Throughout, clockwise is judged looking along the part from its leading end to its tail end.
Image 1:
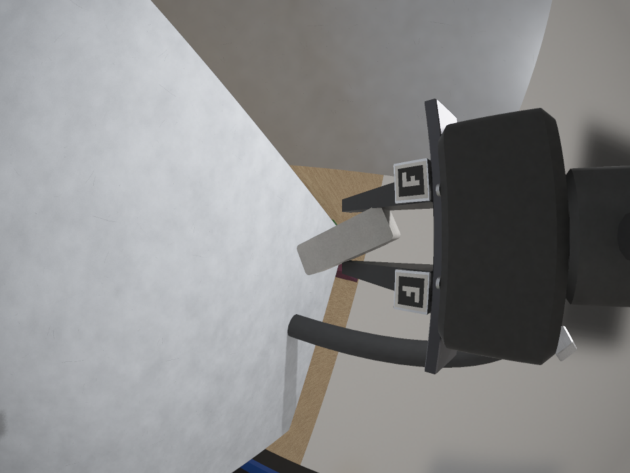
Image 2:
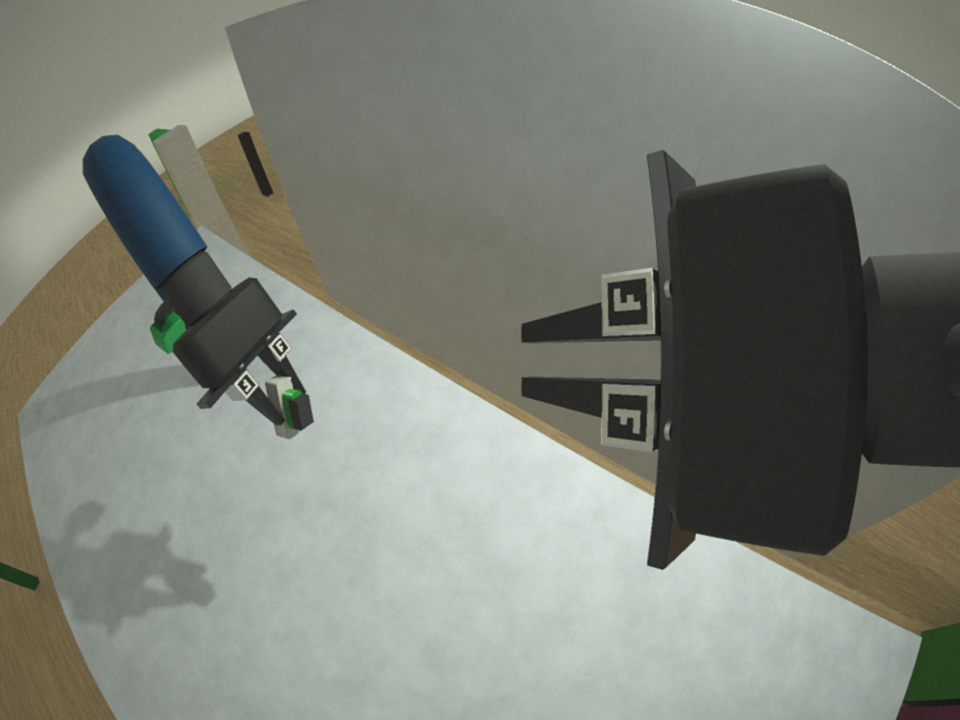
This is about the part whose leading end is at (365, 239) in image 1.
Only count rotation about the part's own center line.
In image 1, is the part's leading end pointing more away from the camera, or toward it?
away

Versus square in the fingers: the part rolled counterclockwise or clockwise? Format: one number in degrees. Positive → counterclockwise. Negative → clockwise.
-23

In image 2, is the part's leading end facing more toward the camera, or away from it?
toward
